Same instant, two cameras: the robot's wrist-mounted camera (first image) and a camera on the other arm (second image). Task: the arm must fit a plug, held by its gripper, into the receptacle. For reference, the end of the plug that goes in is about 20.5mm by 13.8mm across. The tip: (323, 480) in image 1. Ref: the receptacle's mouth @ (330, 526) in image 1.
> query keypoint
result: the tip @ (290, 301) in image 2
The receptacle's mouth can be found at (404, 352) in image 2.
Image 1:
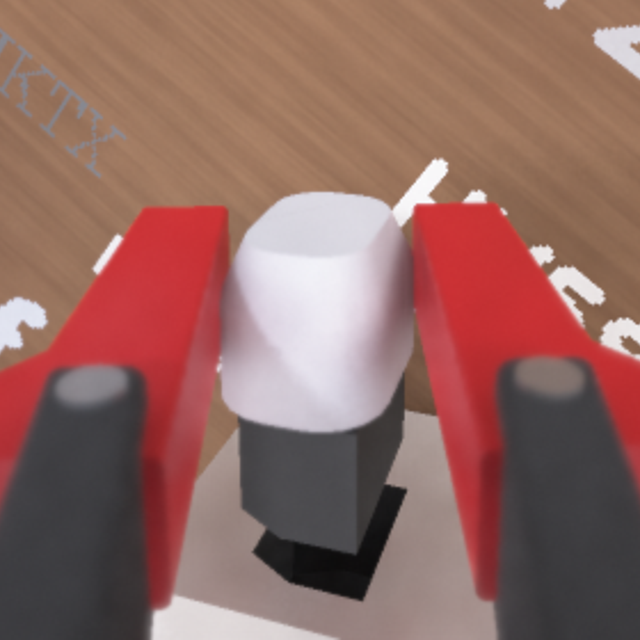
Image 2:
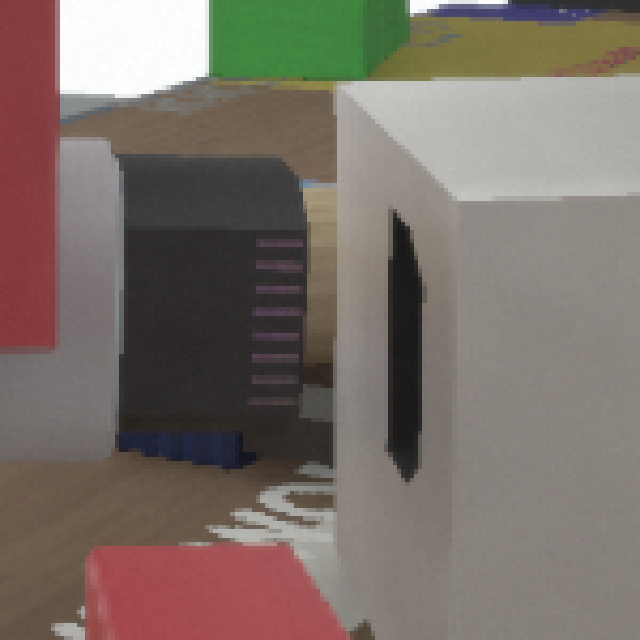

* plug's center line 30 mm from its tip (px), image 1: (320, 233)
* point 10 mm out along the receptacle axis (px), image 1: (333, 451)
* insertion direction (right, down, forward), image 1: [-0.04, 0.98, 0.20]
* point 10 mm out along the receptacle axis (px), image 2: (279, 357)
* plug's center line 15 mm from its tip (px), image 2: (99, 300)
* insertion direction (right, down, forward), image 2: [1.00, -0.04, 0.00]
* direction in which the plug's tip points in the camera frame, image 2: [1.00, 0.01, 0.04]
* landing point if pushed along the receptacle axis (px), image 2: (404, 297)
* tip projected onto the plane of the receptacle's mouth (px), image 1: (320, 551)
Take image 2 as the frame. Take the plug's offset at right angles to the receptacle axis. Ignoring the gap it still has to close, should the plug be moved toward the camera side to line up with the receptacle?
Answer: No
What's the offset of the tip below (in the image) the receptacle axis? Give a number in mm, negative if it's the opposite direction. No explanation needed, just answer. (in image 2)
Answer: -4.4
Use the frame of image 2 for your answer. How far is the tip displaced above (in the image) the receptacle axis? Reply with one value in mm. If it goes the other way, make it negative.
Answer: 4.4
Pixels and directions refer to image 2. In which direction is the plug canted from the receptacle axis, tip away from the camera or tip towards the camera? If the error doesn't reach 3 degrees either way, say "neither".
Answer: neither
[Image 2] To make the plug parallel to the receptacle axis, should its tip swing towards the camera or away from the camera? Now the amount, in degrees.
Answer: towards, 2 degrees
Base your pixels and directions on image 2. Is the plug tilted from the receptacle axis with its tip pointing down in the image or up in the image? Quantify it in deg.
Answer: down, 2 degrees
